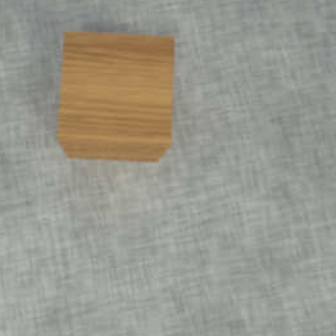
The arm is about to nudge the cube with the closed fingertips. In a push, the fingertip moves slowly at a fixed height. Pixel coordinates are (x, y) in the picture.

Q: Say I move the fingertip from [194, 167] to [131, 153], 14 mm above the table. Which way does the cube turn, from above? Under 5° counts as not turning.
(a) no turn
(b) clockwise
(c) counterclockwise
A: b
